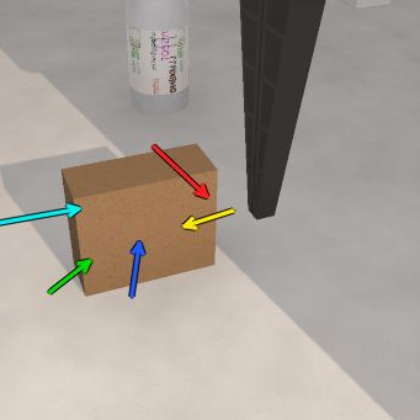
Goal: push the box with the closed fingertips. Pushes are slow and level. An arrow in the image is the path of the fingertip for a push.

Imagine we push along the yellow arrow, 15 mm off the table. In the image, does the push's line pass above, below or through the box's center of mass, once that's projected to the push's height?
Through it

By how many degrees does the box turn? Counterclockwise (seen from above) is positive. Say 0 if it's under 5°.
0
